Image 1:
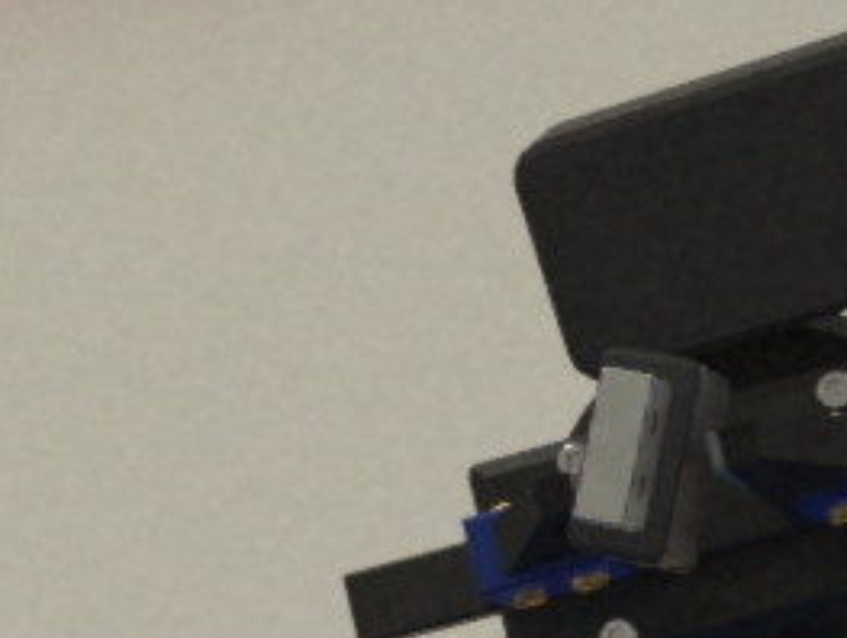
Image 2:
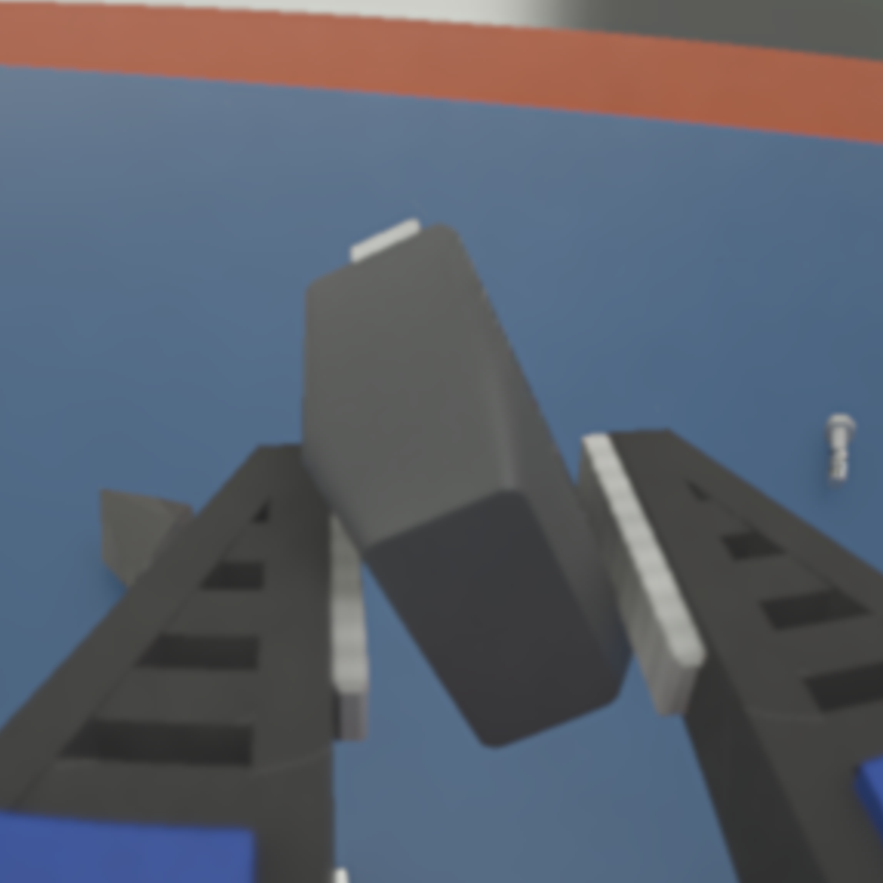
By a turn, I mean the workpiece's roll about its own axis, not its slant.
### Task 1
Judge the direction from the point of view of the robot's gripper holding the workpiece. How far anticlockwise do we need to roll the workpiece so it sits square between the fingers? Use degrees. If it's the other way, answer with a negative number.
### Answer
-26

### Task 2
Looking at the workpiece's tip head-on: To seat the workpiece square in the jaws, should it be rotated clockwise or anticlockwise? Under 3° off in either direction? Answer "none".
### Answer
anticlockwise

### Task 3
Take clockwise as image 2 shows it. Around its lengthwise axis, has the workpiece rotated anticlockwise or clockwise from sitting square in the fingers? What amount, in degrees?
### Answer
anticlockwise, 26°

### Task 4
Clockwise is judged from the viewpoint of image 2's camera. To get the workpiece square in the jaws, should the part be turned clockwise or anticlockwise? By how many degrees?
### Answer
clockwise, 26°
